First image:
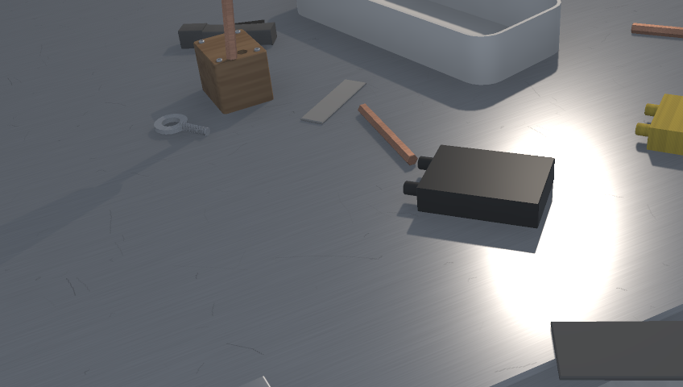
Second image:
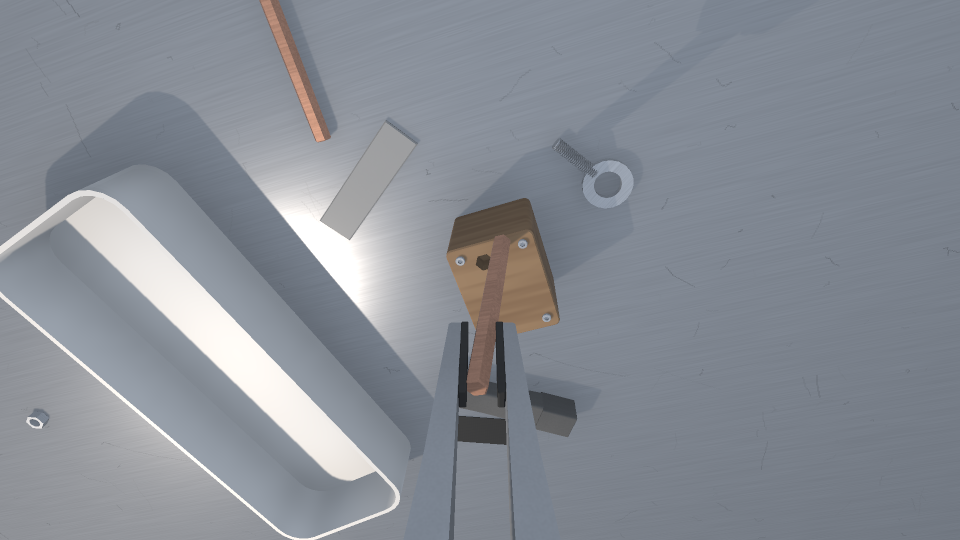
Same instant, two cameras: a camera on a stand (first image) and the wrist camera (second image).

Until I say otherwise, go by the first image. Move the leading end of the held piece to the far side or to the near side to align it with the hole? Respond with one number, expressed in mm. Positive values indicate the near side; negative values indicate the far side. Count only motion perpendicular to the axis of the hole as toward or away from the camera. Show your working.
The first image: tip at [232, 58], hole at [242, 52]
The second image: tip at [501, 241], hole at [484, 262]
Let g be the gap along the axis, d the offset away from the first image's camera, and s the offset to the right in the first image
s ≈ -7.6 mm
In the first image it looks -3.4 mm out along the axis: 0.92 g + 0.39 d = -3.4
In the second image it looks -9.4 mm out along the axis: 0.47 g + 0.88 d + 0.1 s = -9.4
Solving: g = 0.6 mm, d = -10.1 mm
Final answer: -10.1
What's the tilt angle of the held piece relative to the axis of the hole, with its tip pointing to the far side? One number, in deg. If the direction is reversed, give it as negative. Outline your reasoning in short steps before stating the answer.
Tip at [232, 58]
30 mm back along its center line: [228, 14]
If it were straight, that would be at [224, 17]
The difference has a component of 2.6 px to the far side
At about 0.55 px/mm, that's 2.6 / 0.55 = 4.7 mm
Its back end leans asin(4.7 / 30) = 9° that way, so its tip points to the near side
Final answer: -9
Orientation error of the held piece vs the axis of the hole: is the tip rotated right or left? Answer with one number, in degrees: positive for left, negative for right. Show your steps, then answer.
Tip at [232, 58]
30 mm back along its center line: [228, 14]
If it were straight, that would be at [224, 17]
The difference has a component of 4.1 px right
At about 1.52 px/mm, that's 4.1 / 1.52 = 2.7 mm
Its back end leans asin(2.7 / 30) = 5° that way, so its tip points left
Final answer: 5
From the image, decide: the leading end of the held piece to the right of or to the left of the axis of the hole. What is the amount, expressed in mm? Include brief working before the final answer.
Tip at [232, 58], hole at [242, 52]
Gap along the axis ≈ 0.7 mm
Pushed straight in, it lands at [232, 59]
Its miss has a component of 11.1 px left
Scale that way ≈ 1.47 px/mm
Offset = 11.1 / 1.47 = 7.6 mm
Final answer: 7.6 mm left
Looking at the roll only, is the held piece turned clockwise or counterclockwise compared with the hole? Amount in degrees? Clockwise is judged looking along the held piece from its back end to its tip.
1° clockwise
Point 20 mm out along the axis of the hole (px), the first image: [237, 24]
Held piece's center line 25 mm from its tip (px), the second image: [495, 278]
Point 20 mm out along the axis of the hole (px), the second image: [482, 286]
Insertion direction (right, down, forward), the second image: [0.05, -0.47, 0.88]
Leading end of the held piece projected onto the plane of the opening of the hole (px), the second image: [501, 240]
